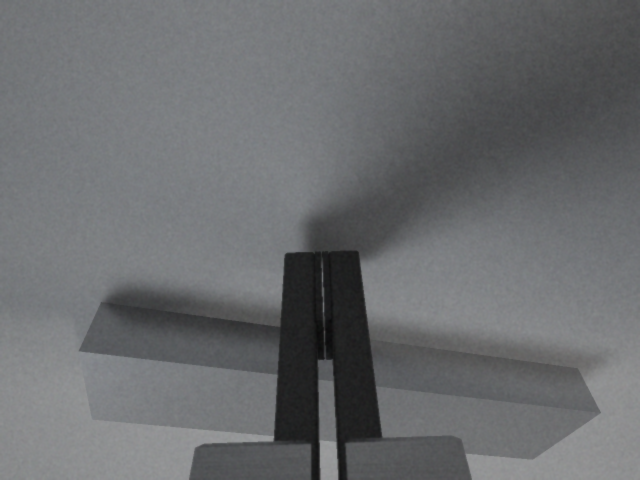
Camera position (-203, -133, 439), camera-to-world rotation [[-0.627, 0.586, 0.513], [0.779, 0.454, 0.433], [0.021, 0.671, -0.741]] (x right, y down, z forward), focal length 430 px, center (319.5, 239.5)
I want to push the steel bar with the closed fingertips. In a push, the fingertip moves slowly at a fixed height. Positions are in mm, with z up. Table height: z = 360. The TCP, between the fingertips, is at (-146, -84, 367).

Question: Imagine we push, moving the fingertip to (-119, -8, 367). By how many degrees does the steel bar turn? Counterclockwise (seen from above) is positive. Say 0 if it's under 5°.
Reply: -20
